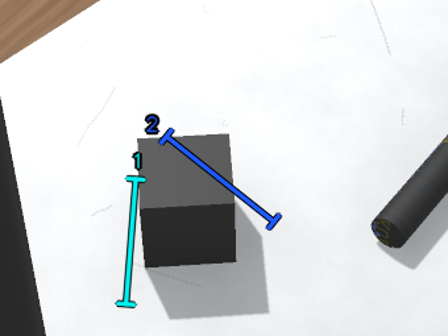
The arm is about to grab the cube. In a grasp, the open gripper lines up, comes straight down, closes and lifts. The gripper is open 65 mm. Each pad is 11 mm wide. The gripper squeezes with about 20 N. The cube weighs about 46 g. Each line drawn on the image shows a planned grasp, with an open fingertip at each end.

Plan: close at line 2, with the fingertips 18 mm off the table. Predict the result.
It slips out as the fingers close.
